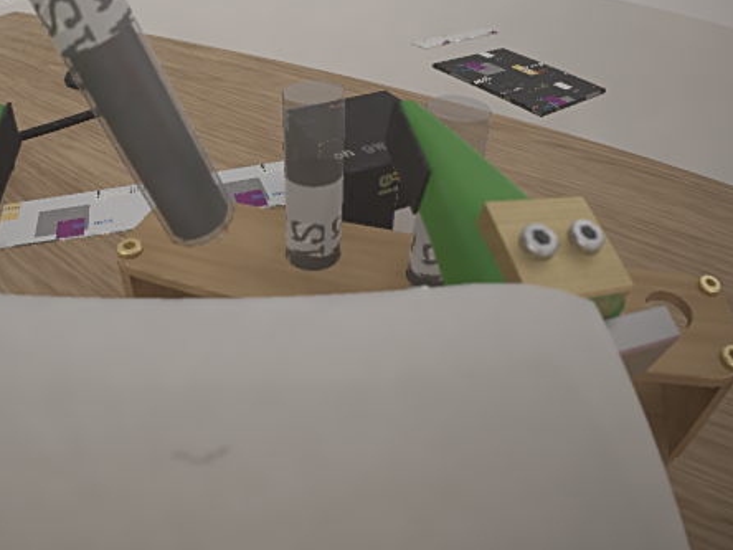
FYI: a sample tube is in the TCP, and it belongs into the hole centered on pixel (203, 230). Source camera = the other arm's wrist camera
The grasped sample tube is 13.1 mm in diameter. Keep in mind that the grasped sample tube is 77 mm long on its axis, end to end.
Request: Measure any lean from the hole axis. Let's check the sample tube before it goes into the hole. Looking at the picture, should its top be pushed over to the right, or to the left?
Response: Right

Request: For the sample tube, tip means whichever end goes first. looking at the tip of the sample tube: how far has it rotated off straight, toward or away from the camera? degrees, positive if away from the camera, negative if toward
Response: -2.1°

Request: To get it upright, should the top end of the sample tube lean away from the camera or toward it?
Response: toward

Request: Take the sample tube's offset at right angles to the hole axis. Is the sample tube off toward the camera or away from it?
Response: toward

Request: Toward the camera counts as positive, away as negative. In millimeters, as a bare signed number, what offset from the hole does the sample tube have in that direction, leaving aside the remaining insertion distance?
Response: 37.4
